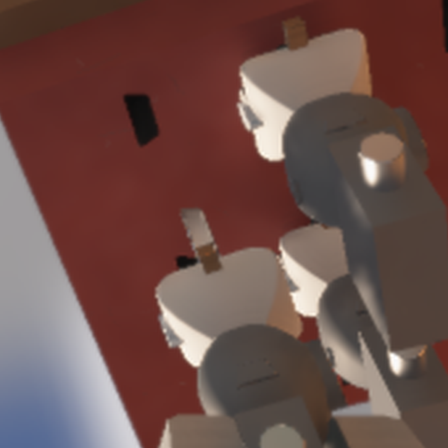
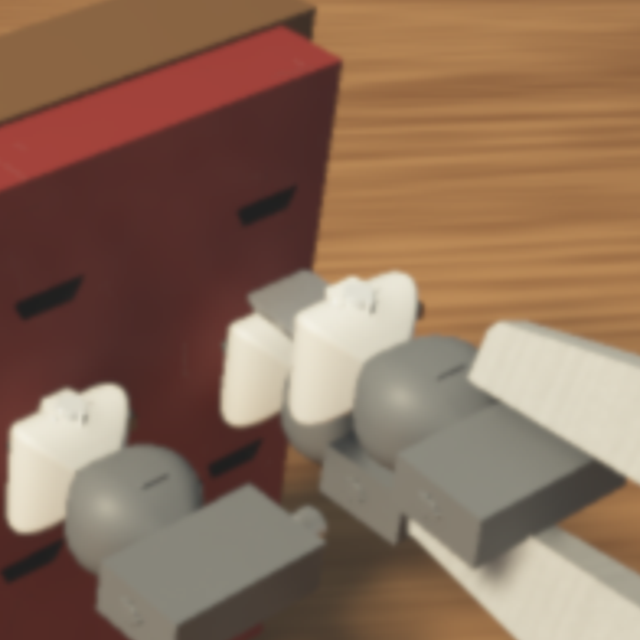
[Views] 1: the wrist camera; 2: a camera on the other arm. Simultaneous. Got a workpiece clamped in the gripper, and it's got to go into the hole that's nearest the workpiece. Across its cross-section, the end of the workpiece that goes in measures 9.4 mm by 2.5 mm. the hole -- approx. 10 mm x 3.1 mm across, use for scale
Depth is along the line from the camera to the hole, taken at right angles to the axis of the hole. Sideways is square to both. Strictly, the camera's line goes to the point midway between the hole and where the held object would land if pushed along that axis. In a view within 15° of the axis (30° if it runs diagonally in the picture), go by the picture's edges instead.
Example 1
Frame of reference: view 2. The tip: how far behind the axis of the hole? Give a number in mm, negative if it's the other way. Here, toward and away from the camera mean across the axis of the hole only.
-5.9
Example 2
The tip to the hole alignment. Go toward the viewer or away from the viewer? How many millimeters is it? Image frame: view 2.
away, 5.9 mm
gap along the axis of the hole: 11.3 mm
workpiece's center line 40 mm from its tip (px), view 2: (538,489)
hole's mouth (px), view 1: (142,118)
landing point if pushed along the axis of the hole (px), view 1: (172,162)
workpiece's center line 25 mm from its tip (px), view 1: (267,402)
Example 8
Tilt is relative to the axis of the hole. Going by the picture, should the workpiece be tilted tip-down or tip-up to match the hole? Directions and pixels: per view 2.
tip-down
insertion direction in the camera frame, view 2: [-0.60, -0.43, 0.67]
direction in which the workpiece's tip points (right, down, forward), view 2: [-0.54, -0.45, 0.71]
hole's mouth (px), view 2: (266,207)
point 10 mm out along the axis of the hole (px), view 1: (163,172)
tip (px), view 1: (196,224)
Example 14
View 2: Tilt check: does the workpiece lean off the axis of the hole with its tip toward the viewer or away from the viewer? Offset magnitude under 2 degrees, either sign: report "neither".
away
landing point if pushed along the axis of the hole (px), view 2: (207,245)
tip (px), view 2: (276,290)
